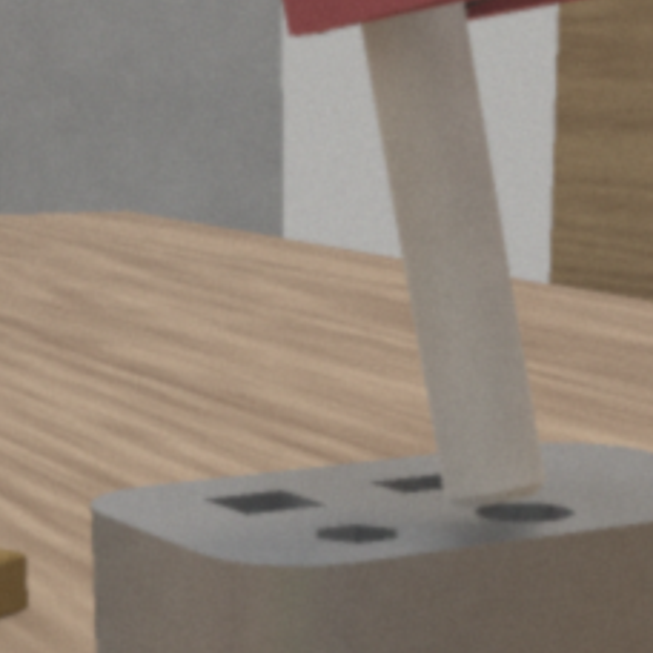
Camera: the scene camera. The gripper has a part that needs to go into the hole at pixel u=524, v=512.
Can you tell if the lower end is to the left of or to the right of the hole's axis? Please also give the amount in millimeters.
2.7 mm left
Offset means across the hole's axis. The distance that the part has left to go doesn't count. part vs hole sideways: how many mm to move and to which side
2.7 mm, right
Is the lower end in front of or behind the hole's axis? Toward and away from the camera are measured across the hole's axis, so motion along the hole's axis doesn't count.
in front
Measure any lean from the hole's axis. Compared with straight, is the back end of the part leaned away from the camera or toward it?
Away from the camera
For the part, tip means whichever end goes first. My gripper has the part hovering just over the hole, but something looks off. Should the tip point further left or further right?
Further left.
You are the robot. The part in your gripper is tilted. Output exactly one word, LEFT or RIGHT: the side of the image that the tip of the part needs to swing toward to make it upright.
LEFT
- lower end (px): (497, 500)
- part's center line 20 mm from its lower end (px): (462, 303)
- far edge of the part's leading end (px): (498, 498)
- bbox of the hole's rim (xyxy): [473, 502, 574, 522]
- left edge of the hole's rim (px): (473, 511)
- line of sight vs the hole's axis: 78°
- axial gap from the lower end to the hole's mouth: 2.8 mm
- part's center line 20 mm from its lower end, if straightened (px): (502, 300)
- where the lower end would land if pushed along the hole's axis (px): (496, 527)
